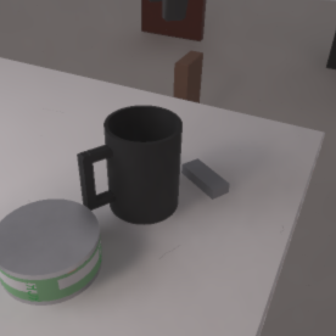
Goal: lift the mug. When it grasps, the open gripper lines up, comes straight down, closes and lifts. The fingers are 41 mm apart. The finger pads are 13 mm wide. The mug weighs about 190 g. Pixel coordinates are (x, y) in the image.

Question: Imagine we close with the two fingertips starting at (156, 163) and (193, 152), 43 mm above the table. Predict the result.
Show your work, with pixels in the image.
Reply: Way in: clear.
The fingers overlap it by 47 mm from their tips.
Width at the pads: 3 mm
Once gripped, the pads press on it head-on.
Weight: about 190 g
Center of mass: (137, 171), 39 mm horizontally from the middle of where it's gripped
The pads can hold that.
Answer: It's held firmly, and lifts cleanly.
